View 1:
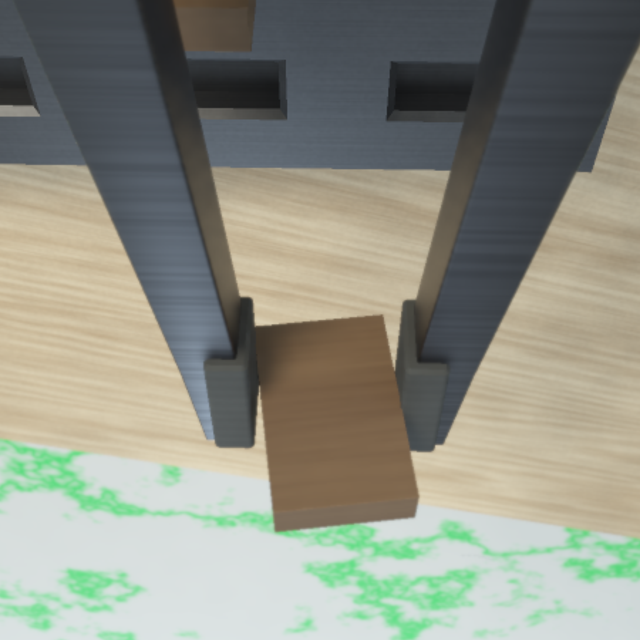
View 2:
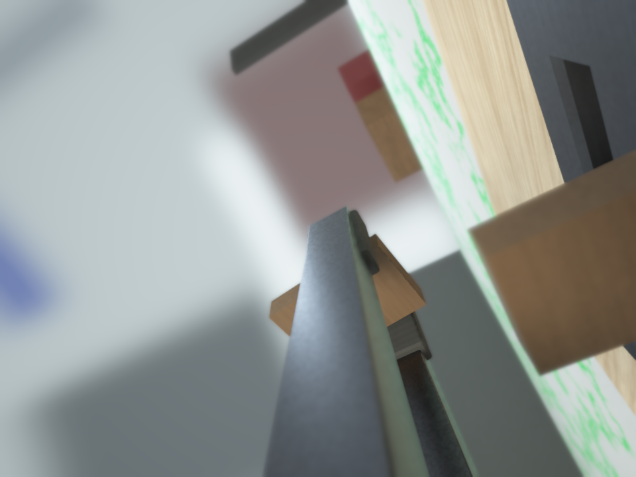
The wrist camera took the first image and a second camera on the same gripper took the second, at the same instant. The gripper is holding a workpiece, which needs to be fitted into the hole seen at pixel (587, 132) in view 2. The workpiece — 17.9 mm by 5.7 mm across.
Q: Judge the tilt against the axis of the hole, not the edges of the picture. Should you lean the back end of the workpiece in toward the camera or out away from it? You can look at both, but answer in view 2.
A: toward

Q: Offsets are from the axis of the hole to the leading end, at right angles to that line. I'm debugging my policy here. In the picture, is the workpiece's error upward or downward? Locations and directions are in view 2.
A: Downward

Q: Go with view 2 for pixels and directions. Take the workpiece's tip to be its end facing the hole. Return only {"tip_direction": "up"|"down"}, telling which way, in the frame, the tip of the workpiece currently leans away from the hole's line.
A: {"tip_direction": "up"}

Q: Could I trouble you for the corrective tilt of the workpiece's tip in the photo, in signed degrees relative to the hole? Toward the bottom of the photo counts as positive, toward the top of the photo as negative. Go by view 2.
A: +7°

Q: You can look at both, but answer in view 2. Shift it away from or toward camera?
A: Toward

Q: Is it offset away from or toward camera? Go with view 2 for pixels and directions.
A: Away
